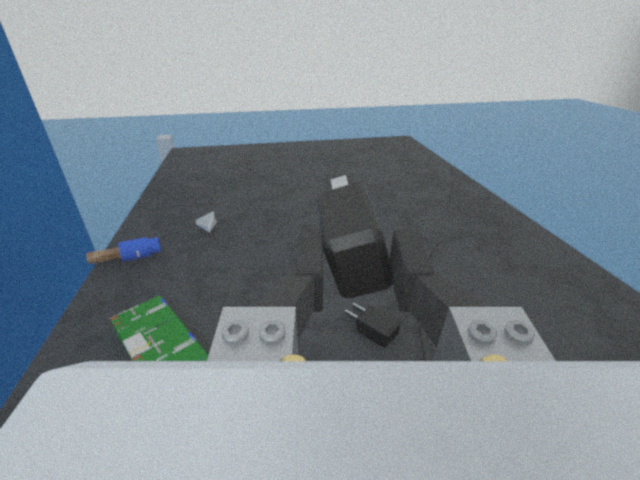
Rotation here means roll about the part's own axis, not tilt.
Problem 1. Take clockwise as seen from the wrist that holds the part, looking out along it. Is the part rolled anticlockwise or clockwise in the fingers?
Anticlockwise
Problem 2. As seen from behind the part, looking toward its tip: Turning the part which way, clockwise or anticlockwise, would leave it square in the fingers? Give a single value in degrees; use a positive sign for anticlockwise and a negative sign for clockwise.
-17
